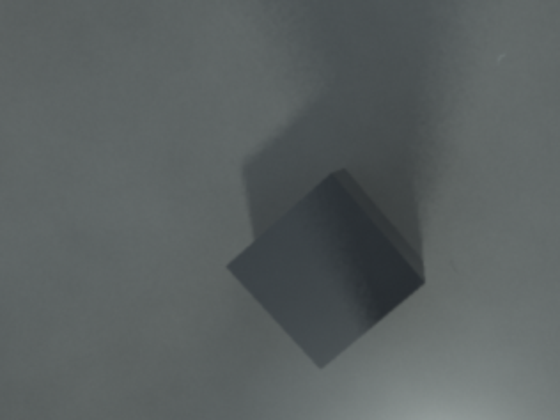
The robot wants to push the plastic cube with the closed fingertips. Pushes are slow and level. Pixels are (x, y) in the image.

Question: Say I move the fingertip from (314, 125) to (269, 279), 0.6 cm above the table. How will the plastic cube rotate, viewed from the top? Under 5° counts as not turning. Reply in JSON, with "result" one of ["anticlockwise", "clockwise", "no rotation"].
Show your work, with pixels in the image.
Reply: In the image, it goes mostly down.
The center of mass is at (333, 263). Projected to the push's height, it's at (337, 257).
The push's line passes left of the center of mass.
Pushing down, left of the center of mass, turns it counterclockwise.
Answer: {"result": "anticlockwise"}
